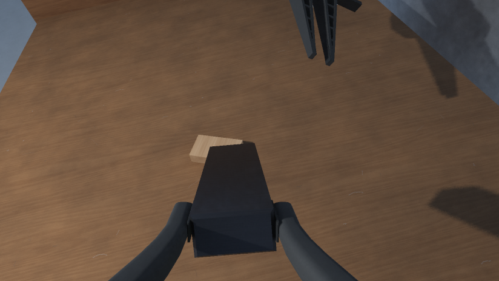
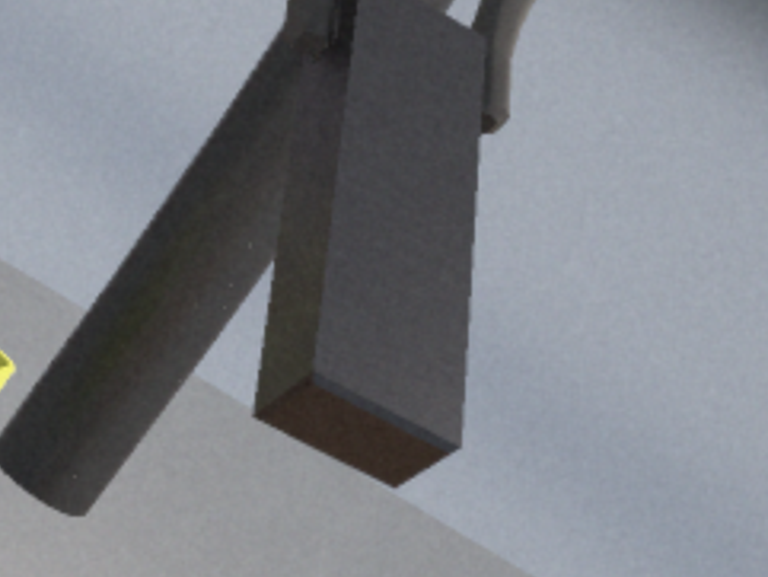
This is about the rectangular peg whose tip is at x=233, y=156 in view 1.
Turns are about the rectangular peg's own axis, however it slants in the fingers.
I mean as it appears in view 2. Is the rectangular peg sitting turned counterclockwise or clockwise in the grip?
clockwise
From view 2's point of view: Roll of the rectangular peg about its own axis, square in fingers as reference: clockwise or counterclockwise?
clockwise
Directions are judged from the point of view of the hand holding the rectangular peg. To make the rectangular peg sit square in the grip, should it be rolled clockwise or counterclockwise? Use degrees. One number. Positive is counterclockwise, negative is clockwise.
-5
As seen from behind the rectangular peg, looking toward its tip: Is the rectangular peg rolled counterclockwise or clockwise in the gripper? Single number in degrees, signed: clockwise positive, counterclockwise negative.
-5
